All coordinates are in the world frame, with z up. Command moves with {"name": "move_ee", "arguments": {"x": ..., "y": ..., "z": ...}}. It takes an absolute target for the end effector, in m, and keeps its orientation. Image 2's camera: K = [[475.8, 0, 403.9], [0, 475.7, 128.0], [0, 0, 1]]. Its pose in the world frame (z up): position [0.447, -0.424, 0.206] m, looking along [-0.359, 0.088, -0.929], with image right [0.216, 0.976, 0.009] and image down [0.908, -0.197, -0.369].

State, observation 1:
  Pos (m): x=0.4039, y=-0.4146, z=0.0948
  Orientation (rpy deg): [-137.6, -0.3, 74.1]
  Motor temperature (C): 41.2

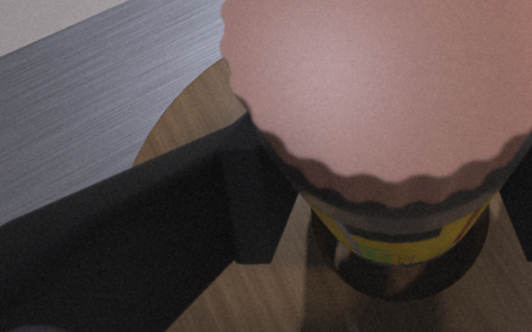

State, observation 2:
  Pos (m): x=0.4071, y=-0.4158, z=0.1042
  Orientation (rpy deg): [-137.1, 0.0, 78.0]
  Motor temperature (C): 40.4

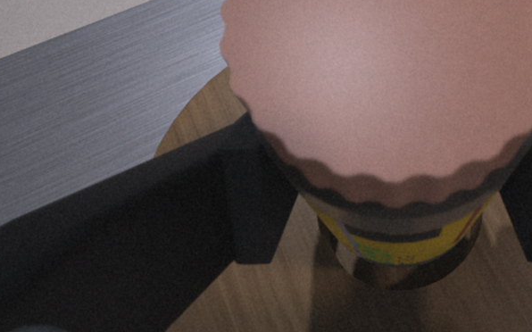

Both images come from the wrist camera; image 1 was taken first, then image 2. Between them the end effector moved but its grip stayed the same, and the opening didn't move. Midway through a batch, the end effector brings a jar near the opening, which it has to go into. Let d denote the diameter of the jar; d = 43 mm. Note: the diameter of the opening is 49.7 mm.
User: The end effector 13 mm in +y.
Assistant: {"name": "move_ee", "arguments": {"x": 0.4071, "y": -0.4028, "z": 0.1042}}
